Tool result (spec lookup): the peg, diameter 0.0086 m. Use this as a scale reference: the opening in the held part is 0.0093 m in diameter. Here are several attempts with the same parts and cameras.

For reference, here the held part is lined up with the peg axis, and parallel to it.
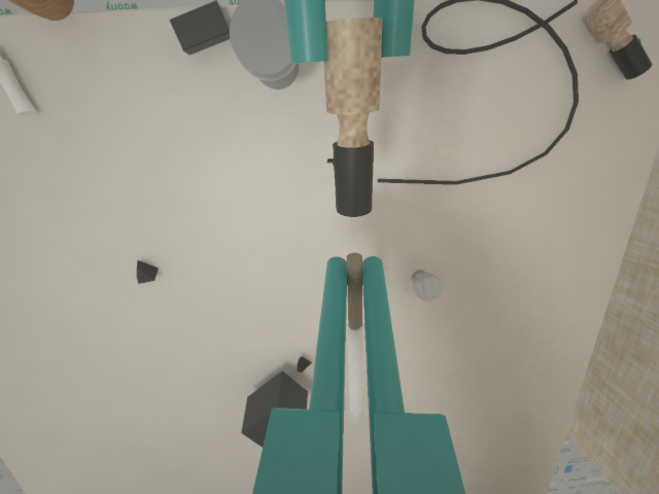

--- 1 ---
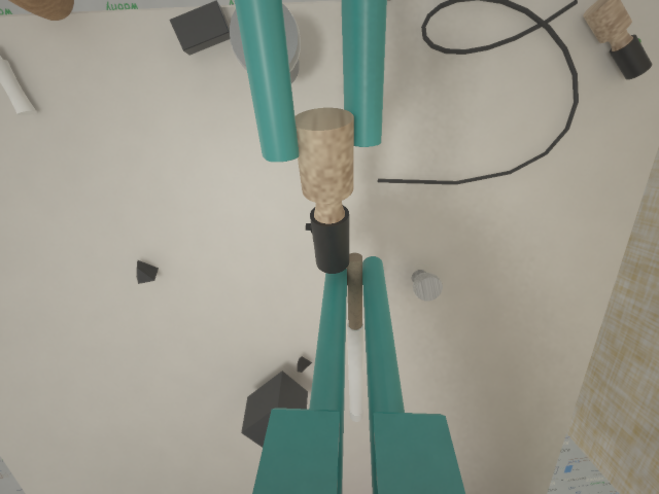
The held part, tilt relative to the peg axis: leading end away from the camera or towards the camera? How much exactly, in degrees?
11 degrees away
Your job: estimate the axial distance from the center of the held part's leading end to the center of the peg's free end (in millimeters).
1.9

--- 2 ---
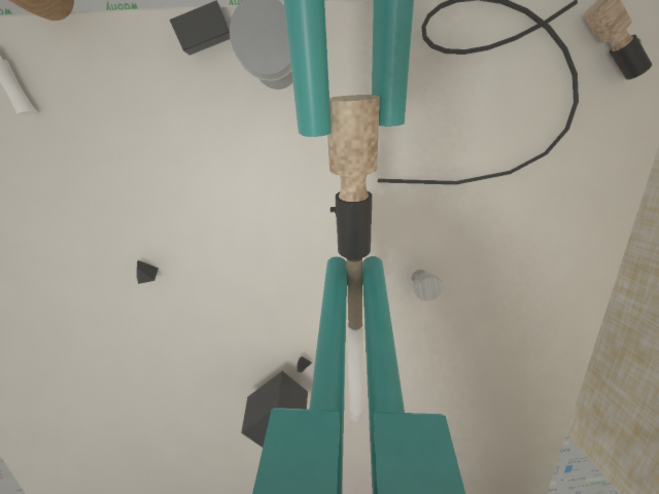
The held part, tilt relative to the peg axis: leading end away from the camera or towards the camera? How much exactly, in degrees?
0 degrees
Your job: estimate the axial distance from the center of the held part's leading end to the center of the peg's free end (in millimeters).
4.4
